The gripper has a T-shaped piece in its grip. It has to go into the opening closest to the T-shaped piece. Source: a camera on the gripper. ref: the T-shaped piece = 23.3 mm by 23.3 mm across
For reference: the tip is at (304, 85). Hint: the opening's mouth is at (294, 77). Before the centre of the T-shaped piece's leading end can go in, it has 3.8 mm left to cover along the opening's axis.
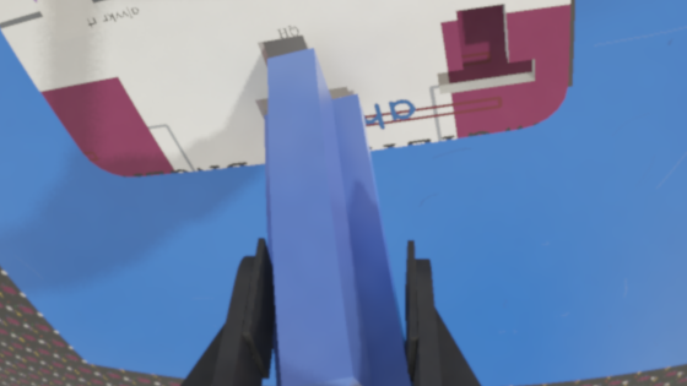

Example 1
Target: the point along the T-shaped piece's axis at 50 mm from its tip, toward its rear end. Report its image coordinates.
(322, 281)

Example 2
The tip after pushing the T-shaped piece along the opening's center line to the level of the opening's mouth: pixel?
(305, 75)

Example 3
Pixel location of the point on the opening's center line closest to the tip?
(292, 88)

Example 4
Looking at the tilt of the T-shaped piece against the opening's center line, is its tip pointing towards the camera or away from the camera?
Towards

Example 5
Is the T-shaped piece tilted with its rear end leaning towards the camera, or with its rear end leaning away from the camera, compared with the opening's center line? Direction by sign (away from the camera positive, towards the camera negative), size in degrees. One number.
2.0

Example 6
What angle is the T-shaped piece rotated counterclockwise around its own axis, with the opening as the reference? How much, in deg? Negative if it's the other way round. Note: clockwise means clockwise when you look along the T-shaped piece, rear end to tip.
-0.5

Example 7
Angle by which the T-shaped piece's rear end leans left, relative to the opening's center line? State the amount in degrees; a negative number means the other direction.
-8.9

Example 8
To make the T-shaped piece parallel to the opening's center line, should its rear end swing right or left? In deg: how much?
Left, 8.9°

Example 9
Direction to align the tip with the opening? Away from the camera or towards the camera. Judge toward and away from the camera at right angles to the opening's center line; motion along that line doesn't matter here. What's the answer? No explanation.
Away

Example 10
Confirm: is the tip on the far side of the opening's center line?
No
